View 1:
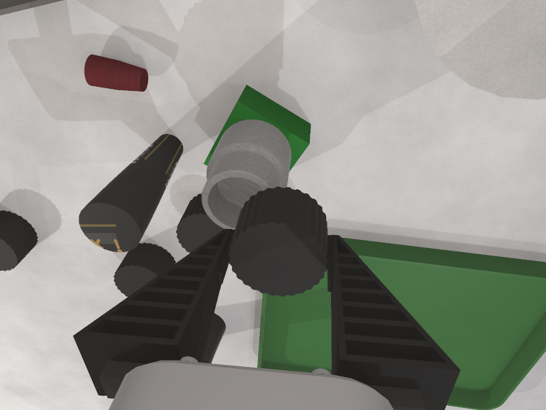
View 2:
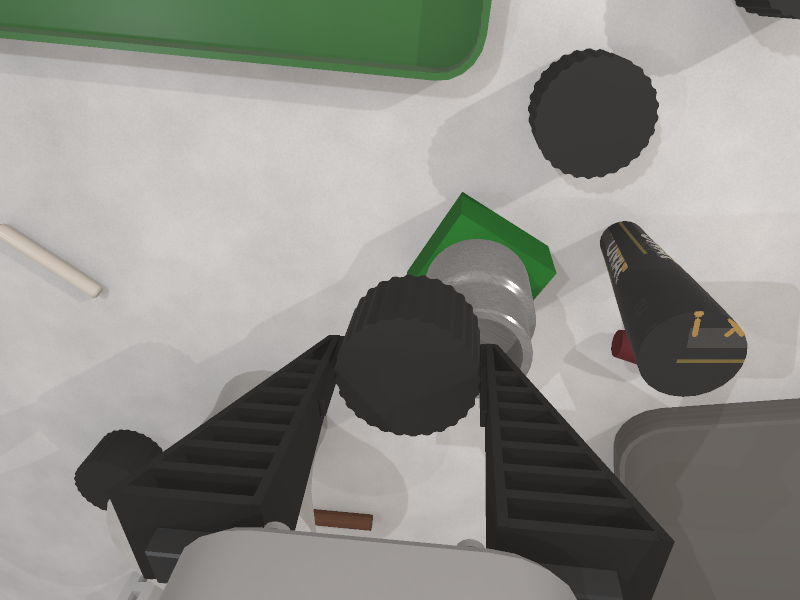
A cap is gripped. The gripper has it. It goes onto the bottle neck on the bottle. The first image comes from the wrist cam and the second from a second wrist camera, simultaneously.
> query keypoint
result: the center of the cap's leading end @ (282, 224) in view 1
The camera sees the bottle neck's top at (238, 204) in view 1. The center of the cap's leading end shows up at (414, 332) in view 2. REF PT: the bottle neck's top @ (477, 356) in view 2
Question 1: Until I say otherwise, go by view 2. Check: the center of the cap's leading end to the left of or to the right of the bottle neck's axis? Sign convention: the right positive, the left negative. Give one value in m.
-0.0204

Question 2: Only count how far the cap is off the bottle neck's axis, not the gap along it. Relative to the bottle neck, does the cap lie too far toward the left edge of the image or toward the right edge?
It lies too far toward the left edge.

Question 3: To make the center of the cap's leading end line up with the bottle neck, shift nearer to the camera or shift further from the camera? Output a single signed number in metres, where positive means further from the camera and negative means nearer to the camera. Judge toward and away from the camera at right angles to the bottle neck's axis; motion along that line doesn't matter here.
0.0084

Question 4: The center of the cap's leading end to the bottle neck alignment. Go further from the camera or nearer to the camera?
Further
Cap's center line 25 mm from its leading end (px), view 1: (277, 261)
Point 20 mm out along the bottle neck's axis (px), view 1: (229, 232)
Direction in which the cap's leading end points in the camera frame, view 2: [0.12, -0.48, 0.87]
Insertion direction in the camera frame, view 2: [0.11, -0.48, 0.87]
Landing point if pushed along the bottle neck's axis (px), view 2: (415, 329)
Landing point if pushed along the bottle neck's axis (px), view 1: (283, 222)

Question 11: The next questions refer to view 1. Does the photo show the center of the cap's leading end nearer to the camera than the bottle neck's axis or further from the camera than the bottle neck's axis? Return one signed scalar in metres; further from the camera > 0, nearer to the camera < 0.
0.0043

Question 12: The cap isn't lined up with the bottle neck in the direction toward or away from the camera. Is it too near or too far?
Too far

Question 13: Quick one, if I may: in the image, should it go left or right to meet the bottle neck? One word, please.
left

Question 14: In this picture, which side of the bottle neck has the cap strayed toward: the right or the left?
It has strayed toward the right.
